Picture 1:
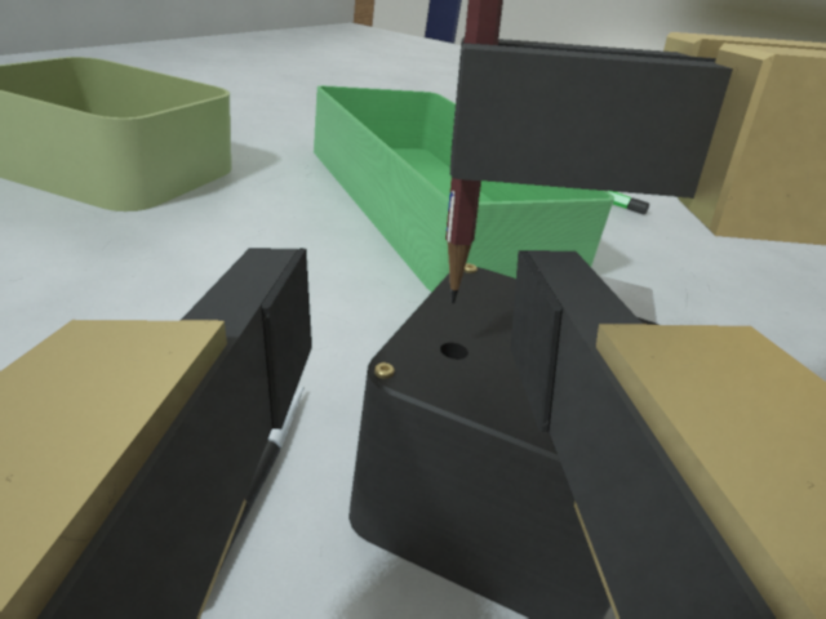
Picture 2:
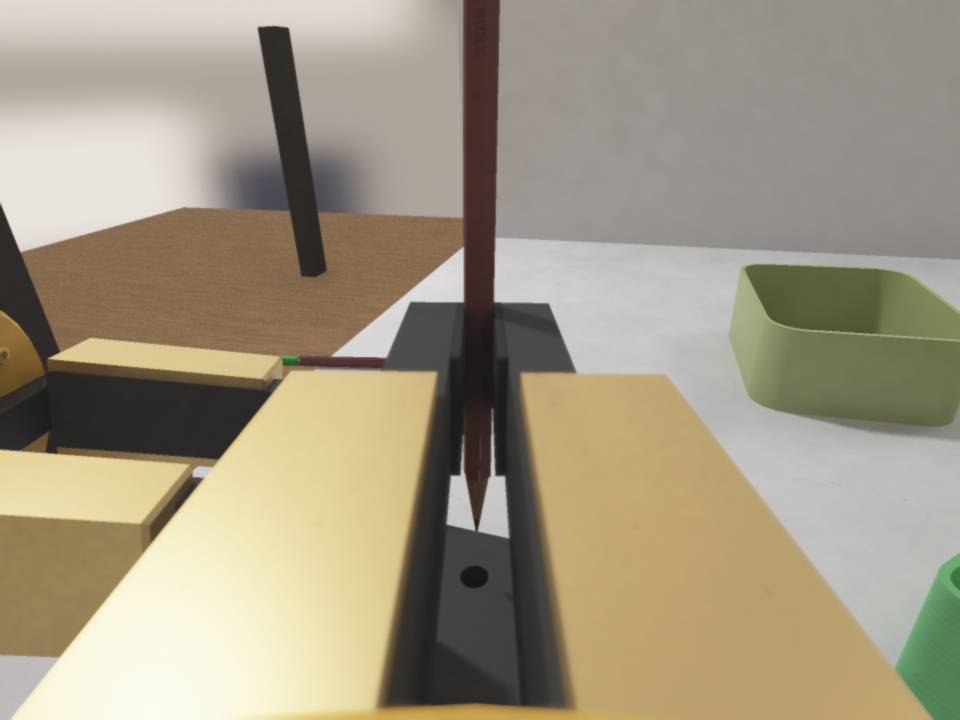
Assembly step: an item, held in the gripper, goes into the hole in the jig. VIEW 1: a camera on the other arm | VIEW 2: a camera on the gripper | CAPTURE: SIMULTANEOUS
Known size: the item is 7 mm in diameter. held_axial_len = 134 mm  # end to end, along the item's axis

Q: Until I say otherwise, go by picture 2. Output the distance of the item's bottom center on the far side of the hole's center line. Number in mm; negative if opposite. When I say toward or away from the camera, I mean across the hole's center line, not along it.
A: 2.6
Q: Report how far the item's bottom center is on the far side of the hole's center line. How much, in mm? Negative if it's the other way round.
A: 2.6
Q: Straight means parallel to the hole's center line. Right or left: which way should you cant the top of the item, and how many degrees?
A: Left, 2 degrees
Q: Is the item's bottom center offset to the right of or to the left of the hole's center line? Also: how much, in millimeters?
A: 1.1 mm right
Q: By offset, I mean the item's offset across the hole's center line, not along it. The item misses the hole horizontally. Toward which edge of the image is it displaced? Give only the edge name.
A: right
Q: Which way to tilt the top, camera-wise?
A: Toward the camera.
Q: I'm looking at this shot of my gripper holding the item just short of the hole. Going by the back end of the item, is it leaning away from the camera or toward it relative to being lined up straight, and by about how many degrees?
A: Away from the camera, 5°
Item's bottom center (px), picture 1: (453, 303)
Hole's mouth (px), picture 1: (454, 350)
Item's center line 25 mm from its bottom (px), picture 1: (463, 206)
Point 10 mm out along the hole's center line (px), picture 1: (461, 318)
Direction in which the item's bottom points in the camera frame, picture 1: [-0.06, 0.87, 0.48]
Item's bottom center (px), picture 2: (476, 530)
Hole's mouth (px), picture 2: (474, 576)
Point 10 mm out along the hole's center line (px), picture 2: (472, 548)
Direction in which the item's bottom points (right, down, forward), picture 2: [-0.01, 0.93, 0.37]
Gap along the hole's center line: 13.3 mm
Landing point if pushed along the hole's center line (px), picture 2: (478, 568)
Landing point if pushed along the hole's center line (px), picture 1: (444, 346)
